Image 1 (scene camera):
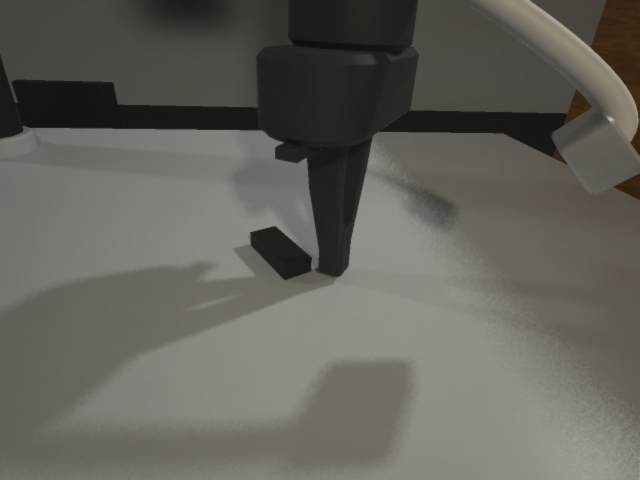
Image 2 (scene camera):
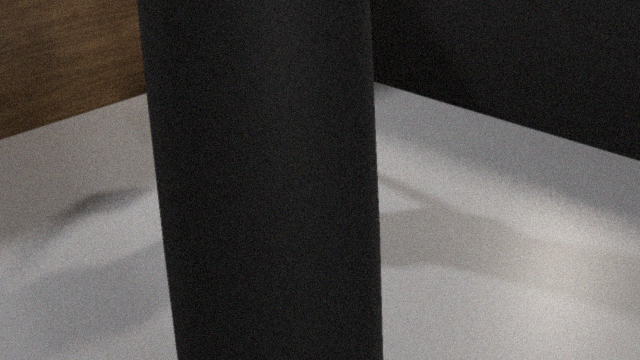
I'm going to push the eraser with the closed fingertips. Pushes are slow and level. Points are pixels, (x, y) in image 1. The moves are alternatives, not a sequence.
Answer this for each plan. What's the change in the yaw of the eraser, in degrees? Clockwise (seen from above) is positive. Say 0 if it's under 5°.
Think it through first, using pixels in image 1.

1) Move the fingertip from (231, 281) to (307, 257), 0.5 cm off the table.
Center of mass: (279, 251)
Looking along the push, its line passes 1.7 cm right of the center of mass.
Pushing on the right turns it counterclockwise.
Answer: -58

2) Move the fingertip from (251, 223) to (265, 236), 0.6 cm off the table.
Center of mass: (279, 251)
The line of the push goes through the center of mass.
That leaves almost no lever to turn it.
Answer: 0
